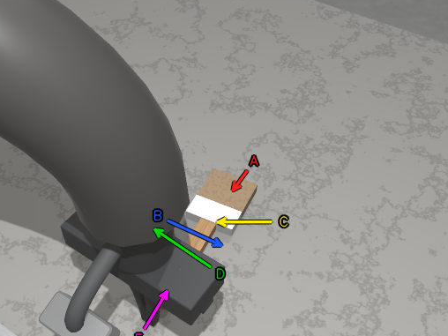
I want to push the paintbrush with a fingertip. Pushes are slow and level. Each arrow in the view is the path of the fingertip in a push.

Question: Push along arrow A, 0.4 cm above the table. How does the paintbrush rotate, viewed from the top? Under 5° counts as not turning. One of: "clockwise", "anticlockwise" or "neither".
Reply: neither

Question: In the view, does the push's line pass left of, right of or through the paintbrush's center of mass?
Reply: Through it

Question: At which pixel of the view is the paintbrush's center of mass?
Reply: (209, 222)

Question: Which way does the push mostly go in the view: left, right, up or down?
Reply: down

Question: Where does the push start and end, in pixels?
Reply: From (246, 171) to (233, 190)
